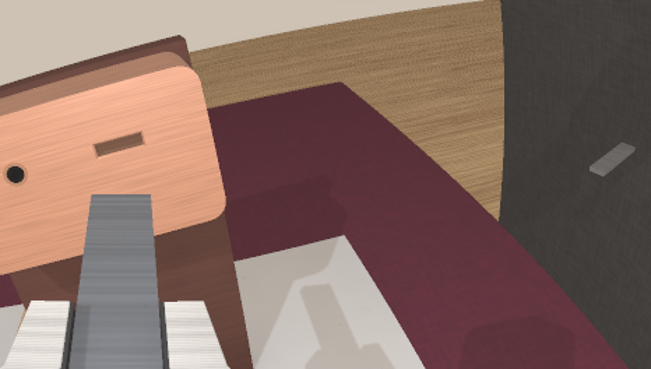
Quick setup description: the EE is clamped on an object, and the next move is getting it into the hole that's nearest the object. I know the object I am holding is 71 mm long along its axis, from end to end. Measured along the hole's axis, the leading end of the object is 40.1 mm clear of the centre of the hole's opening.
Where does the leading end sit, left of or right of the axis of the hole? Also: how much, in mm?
left, 1.4 mm
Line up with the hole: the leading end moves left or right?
right
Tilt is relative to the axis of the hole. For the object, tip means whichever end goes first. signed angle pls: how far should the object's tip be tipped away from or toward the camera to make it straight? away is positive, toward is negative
+4°
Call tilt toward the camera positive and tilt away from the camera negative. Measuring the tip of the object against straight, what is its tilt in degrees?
+4°
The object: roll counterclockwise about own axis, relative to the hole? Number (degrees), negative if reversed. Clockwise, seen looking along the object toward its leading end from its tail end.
-15
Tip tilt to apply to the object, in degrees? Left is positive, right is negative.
+4°
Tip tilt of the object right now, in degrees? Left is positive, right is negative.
-4°
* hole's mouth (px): x=119, y=145
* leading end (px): x=121, y=200
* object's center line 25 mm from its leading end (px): x=119, y=256
